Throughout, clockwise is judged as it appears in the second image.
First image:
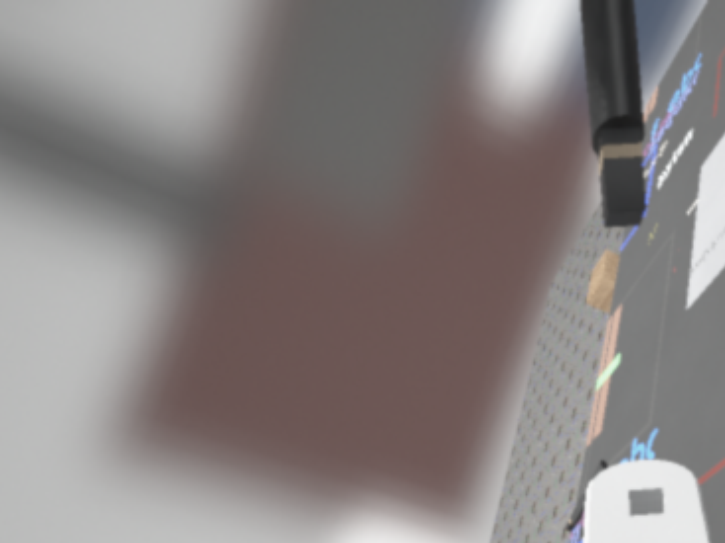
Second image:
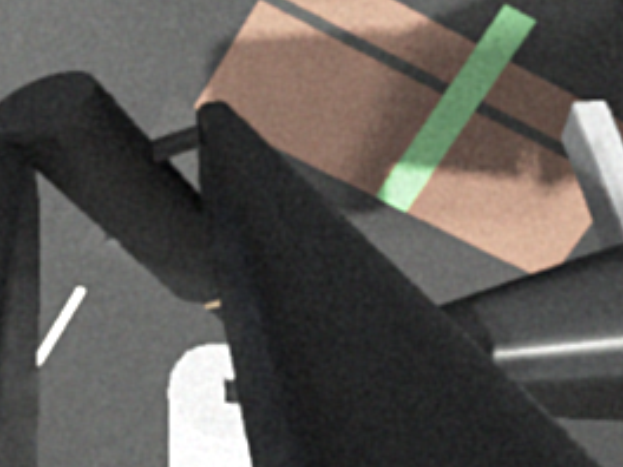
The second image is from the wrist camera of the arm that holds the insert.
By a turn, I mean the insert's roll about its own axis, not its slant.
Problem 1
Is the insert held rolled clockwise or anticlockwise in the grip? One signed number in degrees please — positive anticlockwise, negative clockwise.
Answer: -1
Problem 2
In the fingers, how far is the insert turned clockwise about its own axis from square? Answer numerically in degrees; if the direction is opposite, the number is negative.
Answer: 1
